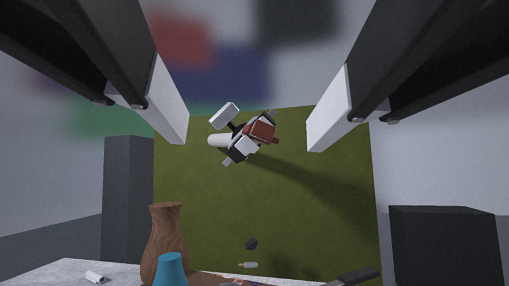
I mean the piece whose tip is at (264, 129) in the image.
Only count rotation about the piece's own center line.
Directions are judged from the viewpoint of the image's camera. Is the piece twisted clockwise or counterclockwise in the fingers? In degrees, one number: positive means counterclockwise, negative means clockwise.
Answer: 20

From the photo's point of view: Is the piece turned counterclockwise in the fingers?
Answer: Yes

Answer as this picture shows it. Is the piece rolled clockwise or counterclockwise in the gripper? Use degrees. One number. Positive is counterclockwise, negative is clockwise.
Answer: 20

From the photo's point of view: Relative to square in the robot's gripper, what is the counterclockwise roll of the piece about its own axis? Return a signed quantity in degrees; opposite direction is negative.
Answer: 20
